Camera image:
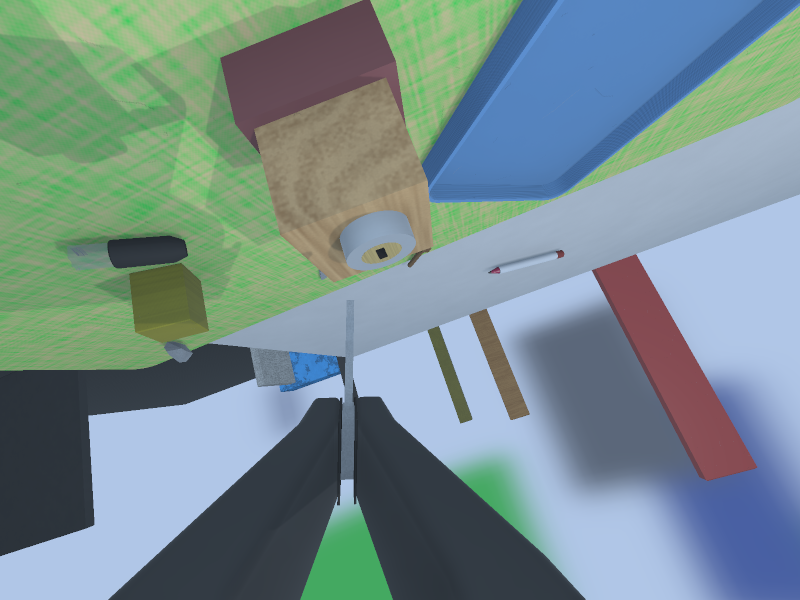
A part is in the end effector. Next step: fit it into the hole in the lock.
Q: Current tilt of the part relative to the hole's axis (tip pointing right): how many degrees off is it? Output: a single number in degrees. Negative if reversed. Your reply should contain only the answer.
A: 18

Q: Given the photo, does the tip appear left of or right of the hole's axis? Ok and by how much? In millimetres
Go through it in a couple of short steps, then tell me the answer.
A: Tip at [350, 300], hole at [381, 253]
Gap along the axis ≈ 10.9 mm
Pushed straight in, it lands at [341, 269]
Its miss has a component of 43.5 px left
Scale that way ≈ 3.15 px/mm
Offset = 43.5 / 3.15 = 13.8 mm
Final answer: left, 13.8 mm

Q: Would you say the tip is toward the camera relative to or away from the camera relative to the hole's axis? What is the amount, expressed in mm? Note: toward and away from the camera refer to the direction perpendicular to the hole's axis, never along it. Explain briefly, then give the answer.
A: Tip at [350, 300], hole at [381, 253]
Gap along the axis ≈ 10.9 mm
Pushed straight in, it lands at [341, 269]
Its miss has a component of 3.8 px away from the camera
Scale that way ≈ 1.28 px/mm
Offset = 3.8 / 1.28 = 3.0 mm
Final answer: away, 3.0 mm

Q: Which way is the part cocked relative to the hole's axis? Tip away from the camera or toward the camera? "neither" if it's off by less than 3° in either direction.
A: toward
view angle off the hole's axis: 66°
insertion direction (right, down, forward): [-0.31, -0.91, 0.27]
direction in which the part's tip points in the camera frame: [-0.01, -0.98, 0.18]
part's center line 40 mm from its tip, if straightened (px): [388, 430]
